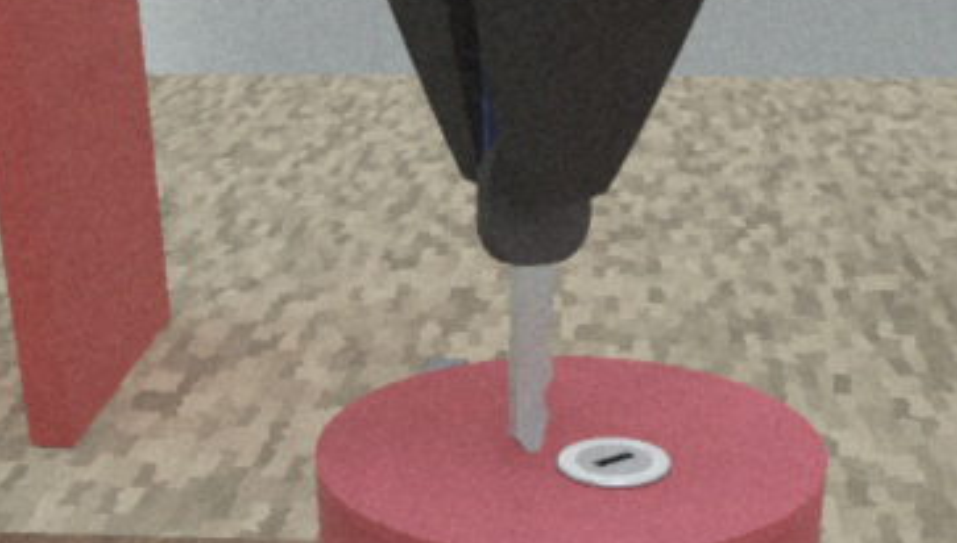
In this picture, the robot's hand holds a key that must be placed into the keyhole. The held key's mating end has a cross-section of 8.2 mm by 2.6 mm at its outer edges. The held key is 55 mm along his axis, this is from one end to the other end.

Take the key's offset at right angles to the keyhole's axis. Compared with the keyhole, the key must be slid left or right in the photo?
Right
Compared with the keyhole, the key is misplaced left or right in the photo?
Left
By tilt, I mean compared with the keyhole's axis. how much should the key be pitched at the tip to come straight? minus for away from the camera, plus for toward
-9°
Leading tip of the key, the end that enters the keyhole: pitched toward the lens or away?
Toward the lens
